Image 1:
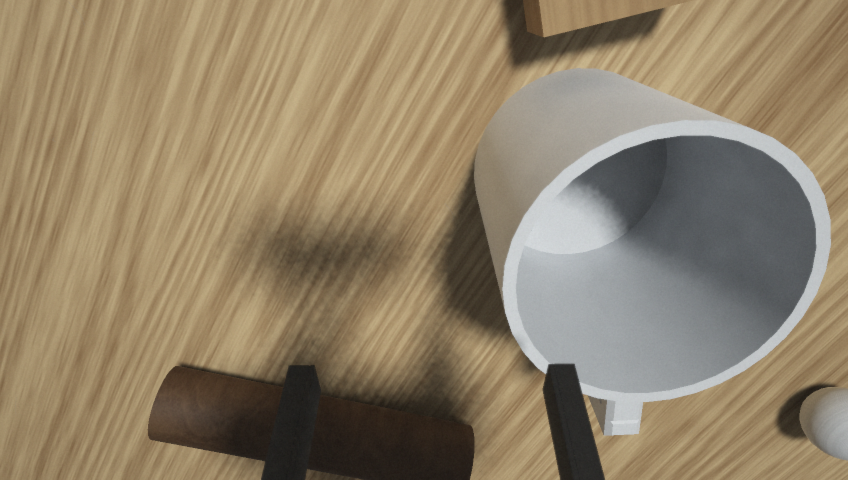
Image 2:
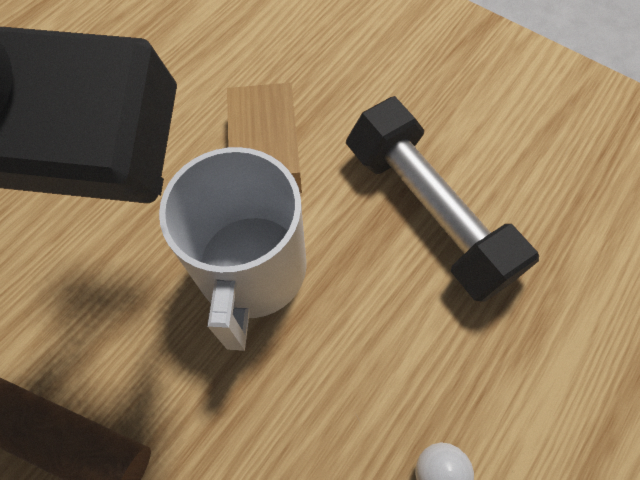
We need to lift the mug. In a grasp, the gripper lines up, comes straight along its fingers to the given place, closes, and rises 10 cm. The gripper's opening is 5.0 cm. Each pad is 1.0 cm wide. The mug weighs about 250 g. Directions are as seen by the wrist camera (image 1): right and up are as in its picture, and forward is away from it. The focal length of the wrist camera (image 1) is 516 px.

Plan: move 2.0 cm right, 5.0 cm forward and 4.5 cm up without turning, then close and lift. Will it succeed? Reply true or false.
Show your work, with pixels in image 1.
Open fingertips: (414, 195) and (572, 193)
Their height above the table: 5.9 cm
Way in: clear.
The fingers overlap it by 3.8 cm from their tips.
Width at the pads: 0.5 cm
Once gripped, the pads press on it head-on.
Weight: about 250 g
Center of mass: (598, 219)
The pads can hold that.
Answer: true

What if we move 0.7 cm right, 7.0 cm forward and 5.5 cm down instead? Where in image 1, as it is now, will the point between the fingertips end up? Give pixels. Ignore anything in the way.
(448, 477)

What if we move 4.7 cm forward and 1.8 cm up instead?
(429, 278)

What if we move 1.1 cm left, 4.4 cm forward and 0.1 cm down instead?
(394, 343)

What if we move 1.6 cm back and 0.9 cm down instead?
(432, 445)

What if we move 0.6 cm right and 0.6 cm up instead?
(459, 352)

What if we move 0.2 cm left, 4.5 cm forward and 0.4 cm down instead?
(422, 350)

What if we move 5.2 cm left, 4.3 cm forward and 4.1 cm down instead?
(258, 473)
